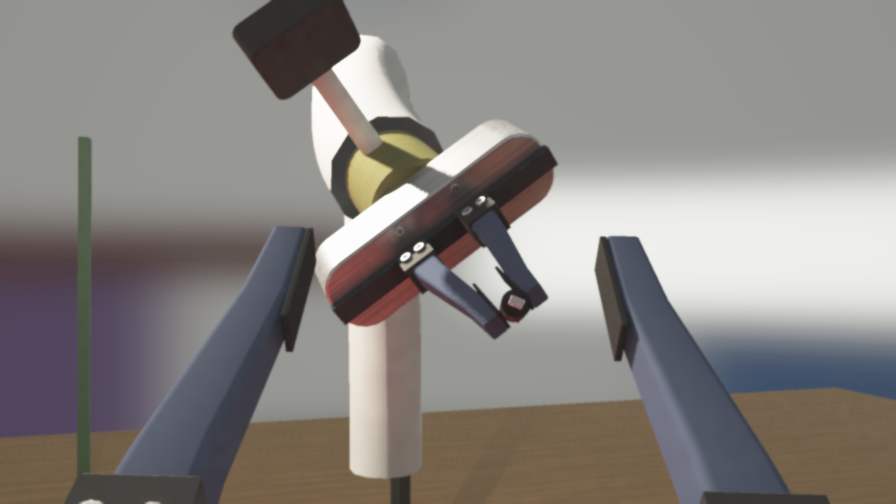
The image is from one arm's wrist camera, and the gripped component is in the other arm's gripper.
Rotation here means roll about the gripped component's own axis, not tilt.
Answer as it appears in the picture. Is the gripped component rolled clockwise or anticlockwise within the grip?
anticlockwise
